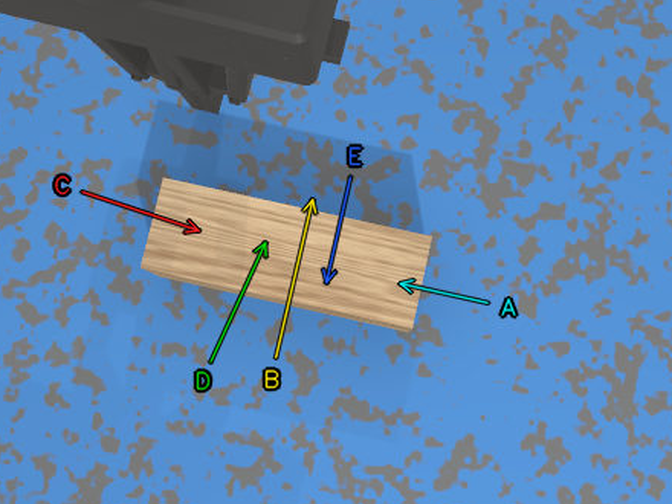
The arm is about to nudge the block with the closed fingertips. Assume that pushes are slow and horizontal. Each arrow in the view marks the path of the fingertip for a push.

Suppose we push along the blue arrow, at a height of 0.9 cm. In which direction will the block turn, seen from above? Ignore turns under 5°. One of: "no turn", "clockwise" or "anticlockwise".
clockwise
